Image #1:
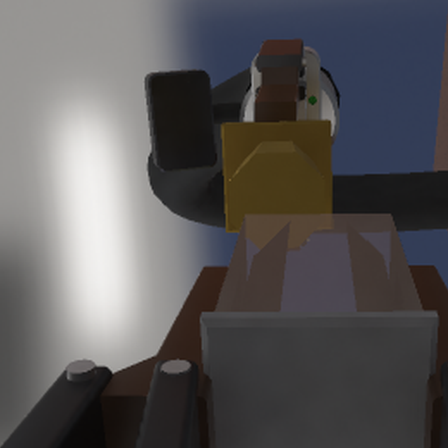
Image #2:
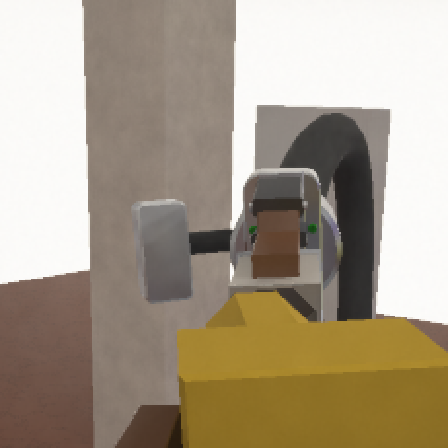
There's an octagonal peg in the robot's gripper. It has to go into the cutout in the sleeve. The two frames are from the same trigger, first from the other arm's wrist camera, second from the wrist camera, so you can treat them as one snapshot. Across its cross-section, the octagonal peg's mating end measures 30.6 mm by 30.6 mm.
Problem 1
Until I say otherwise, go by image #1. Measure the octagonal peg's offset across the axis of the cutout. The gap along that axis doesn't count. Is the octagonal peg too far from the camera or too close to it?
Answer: Too close to the camera, by 2.3 mm.
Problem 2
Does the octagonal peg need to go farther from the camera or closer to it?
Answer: Farther from the camera, by 2.3 mm.
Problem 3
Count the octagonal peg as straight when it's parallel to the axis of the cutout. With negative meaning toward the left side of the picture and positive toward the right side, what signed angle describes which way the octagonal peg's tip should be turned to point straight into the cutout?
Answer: -2°
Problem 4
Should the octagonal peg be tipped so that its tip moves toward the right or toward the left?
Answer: Its tip should move toward the left.
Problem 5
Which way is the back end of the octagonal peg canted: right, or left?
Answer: It's canted left.
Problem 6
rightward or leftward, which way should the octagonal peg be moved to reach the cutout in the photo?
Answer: rightward
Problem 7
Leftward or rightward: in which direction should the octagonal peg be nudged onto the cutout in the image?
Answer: Rightward
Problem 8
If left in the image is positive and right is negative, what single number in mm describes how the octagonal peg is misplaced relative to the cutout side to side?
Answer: +13.2 mm
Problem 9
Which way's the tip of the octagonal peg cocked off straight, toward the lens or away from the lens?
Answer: Toward
